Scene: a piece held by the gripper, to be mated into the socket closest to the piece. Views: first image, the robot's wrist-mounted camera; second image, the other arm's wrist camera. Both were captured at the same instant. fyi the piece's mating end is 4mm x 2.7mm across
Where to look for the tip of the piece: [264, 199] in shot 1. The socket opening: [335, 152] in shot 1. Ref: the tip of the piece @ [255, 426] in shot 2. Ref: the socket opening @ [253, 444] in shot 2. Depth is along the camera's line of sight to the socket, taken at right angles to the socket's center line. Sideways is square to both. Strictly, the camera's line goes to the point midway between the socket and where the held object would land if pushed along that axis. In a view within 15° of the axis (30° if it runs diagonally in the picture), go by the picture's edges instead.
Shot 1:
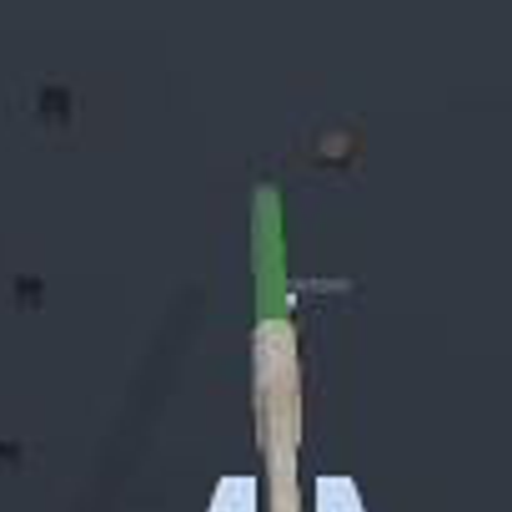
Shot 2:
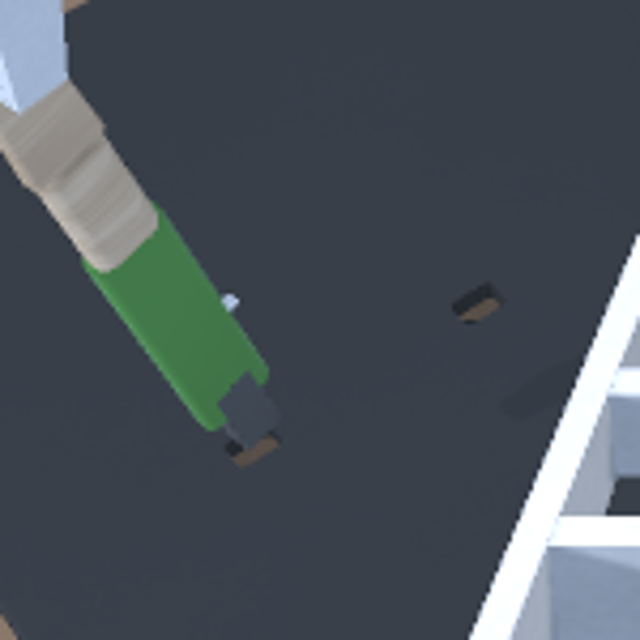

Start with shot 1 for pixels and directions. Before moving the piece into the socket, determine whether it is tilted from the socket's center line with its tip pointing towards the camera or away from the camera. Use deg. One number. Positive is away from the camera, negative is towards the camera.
10
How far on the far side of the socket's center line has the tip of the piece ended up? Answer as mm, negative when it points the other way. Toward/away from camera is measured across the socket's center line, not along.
-3.3
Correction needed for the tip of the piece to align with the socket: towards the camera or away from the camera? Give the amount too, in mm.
3.3 mm away
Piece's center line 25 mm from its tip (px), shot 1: [271, 316]
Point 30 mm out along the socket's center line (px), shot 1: [340, 327]
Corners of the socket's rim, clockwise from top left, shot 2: [222, 445], [265, 418], [284, 442], [240, 469]
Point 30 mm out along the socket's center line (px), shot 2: [191, 241]
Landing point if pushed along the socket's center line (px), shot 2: [281, 511]
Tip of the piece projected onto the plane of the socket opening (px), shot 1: [265, 125]
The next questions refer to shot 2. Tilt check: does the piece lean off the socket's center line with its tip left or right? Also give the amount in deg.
10° right
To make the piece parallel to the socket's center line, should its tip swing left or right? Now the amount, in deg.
10° left
